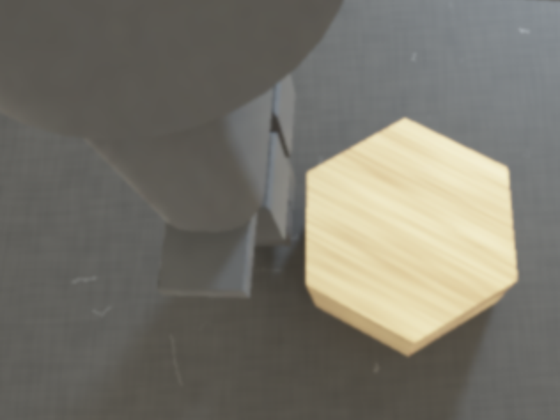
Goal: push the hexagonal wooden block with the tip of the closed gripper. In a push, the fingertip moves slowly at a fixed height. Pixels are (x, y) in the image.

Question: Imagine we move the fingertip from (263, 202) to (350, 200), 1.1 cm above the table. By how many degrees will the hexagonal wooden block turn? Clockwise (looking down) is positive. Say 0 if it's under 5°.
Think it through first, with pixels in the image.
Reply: In the image, it goes mostly right.
The center of mass is at (406, 240). Projected to the push's height, it's at (405, 245).
The push's line passes above the center of mass.
Pushing right, above the center of mass, turns it clockwise.
Answer: 6
